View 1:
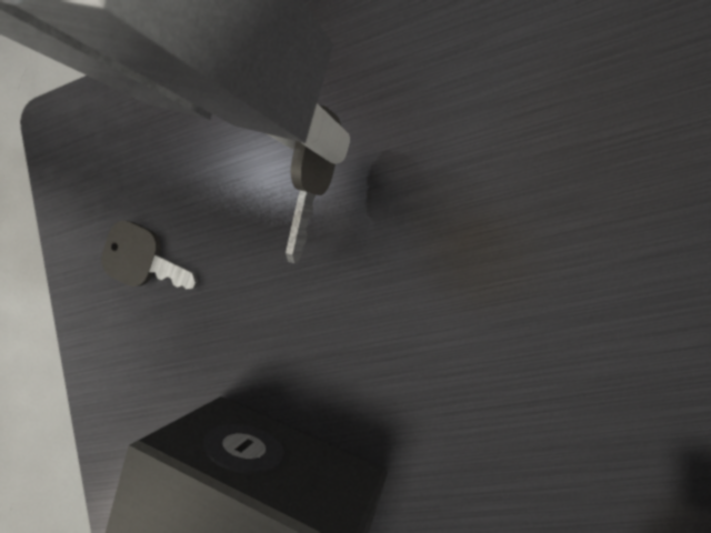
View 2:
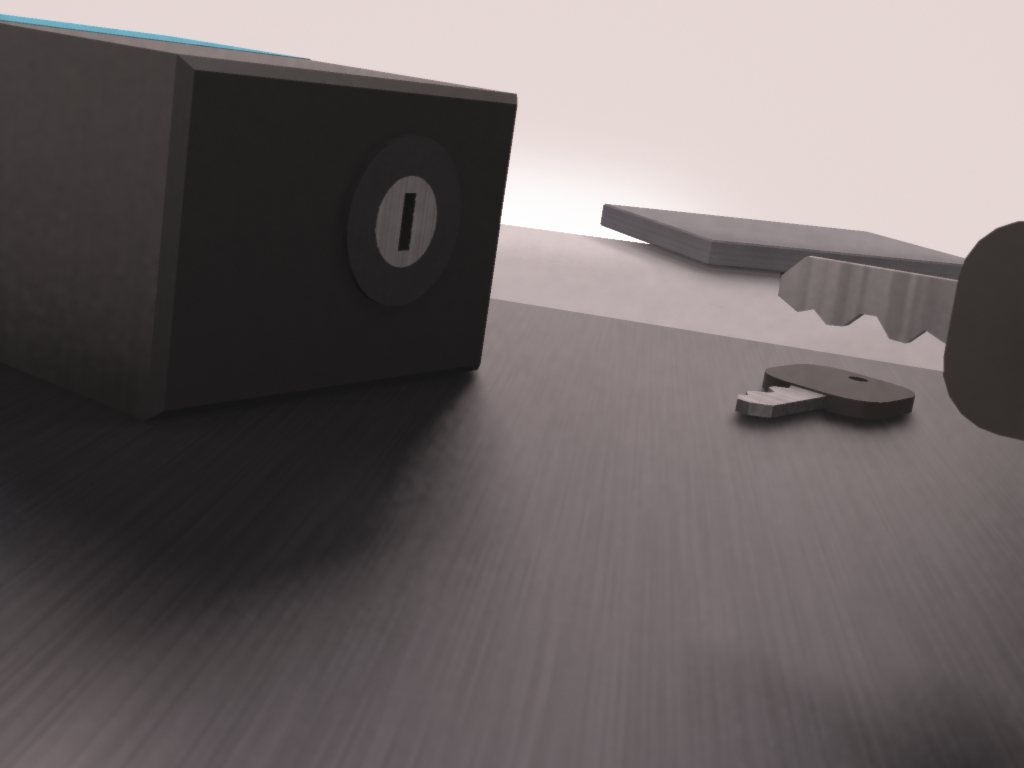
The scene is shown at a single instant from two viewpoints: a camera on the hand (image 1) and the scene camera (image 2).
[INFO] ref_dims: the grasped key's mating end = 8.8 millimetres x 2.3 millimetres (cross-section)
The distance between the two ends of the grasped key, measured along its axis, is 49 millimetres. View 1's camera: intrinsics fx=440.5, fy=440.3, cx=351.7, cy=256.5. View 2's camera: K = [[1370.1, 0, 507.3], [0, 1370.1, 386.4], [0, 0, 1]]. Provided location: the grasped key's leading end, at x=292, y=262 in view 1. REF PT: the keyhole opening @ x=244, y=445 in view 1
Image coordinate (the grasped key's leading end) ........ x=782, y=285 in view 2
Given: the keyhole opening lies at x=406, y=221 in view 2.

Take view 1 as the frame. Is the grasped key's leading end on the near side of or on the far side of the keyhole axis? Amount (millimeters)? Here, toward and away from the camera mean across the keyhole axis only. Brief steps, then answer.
View 1: tip at x=292, y=262, keyhole at x=244, y=445
View 2: tip at x=782, y=285, keyhole at x=406, y=221
Let g be the gap along the axis, d the offset away from view 1's camera, and s the offset to the right in view 1
s ≈ -1.3 mm
In view 1 it looks 55.5 mm out along the axis: 0.87 g + 0.49 d = 55.5
In view 2 it looks -3.5 mm across the axis (down is positive): 0.86 d + 0.52 s = -3.5
Solving: g = 65.6 mm, d = -3.3 mm
Answer: 3.3 mm to the near side

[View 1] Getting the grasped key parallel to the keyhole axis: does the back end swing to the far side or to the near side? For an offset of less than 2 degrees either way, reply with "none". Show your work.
If it were straight, the grasped key would be seen about 83° from end-on
It's seen about 82° from end-on
Its back end leans 83 - 82 = 1° to the near side, so its tip points to the far side
Answer: none

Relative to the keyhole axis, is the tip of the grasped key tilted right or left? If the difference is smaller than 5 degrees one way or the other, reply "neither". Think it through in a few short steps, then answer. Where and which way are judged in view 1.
Tip at x=292, y=262
30 mm back along its center line: x=313, y=170
If it were straight, that would be at x=318, y=172
The difference has a component of 5.3 px left
At about 3.17 px/mm, that's 5.3 / 3.17 = 1.7 mm
Its back end leans asin(1.7 / 30) = 3° that way, so its tip points right
Answer: neither

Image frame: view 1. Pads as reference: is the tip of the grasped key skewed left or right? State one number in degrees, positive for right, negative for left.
3

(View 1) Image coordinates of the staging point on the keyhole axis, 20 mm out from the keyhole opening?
x=260, y=391

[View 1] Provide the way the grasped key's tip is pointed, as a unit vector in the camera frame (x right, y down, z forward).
[-0.23, 0.97, 0.10]

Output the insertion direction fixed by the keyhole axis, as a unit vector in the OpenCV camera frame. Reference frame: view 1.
[-0.28, 0.96, 0.07]

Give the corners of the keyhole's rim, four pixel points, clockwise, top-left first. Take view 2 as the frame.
x=404, y=192, x=416, y=193, x=409, y=250, x=397, y=250

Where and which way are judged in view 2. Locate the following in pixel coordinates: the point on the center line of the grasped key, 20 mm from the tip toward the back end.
x=931, y=312

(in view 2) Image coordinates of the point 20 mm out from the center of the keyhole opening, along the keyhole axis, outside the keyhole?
x=506, y=245

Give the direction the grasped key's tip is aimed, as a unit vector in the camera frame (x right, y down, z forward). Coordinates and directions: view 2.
[-0.83, -0.21, 0.53]

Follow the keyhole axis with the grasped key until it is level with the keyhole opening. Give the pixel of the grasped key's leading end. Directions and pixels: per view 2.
x=409, y=199

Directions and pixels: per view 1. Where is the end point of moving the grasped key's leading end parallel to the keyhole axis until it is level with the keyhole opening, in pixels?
x=239, y=450

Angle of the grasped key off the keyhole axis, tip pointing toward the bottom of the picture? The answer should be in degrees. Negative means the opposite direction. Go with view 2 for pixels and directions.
3

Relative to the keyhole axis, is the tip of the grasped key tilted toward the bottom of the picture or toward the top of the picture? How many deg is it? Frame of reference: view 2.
3 degrees down
